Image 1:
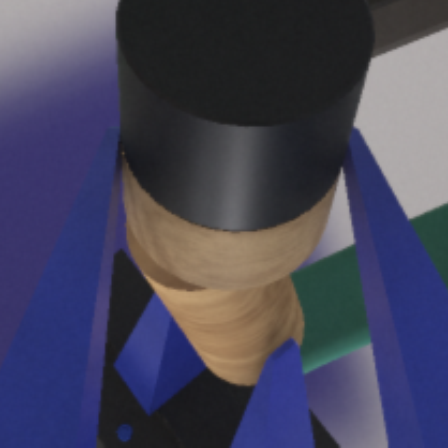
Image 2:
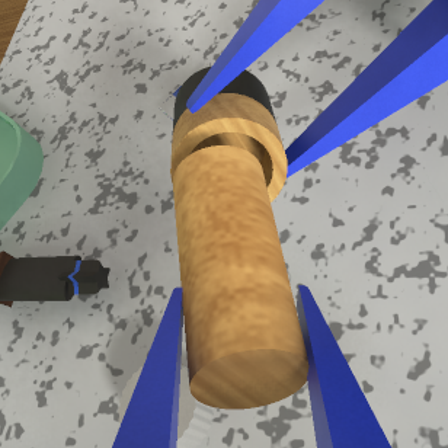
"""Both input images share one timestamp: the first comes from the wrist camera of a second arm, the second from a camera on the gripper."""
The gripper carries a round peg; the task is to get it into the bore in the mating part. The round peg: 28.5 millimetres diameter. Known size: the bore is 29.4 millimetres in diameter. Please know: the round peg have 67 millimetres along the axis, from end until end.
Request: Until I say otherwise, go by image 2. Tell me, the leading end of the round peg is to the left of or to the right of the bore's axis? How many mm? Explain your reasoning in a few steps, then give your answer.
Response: Tip at [218, 179], bore at [229, 171]
Gap along the axis ≈ 11.9 mm
Pushed straight in, it lands at [216, 161]
Its miss has a component of 11.4 px left
Scale that way ≈ 3.01 px/mm
Offset = 11.4 / 3.01 = 3.8 mm
=> 3.8 mm left
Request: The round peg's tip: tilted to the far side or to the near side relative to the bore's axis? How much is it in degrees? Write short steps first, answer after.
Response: Tip at [218, 179]
50 mm back along its center line: [240, 316]
If it were straight, that would be at [226, 284]
The difference has a component of 38.0 px to the far side
At about 3.07 px/mm, that's 38.0 / 3.07 = 12.4 mm
Its rear end leans asin(12.4 / 50) = 14° that way, so its tip points to the near side
=> 14 degrees to the near side
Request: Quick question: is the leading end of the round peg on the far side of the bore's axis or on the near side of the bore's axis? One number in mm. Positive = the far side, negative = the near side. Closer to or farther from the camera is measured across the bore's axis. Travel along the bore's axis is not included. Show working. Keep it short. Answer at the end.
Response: Image 2: tip at [218, 179], bore at [229, 171]
Image 1: tip at [194, 218], bore at [226, 190]
Let g be the gap along the axis, d the offset away from image 2's camera, and s the offset to the right in image 2
s ≈ -3.8 mm
In image 2 it looks 2.1 mm out along the axis: 0.5 g + 0.87 d + 0.02 s = 2.1
In image 1 it looks 6.1 mm out along the axis: 0.51 g - 0.57 d + 0.65 s = 6.1
Solving: g = 11.9 mm, d = -4.4 mm
=> -4.4
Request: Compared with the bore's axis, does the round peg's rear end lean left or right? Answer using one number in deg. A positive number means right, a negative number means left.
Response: 3
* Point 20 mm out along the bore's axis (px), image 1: [221, 241]
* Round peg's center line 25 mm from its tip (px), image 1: [217, 264]
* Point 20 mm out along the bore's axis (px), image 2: [232, 204]
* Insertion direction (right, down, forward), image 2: [-0.06, -0.50, 0.87]
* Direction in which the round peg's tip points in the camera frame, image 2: [-0.13, -0.69, 0.71]
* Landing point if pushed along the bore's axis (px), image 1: [196, 186]
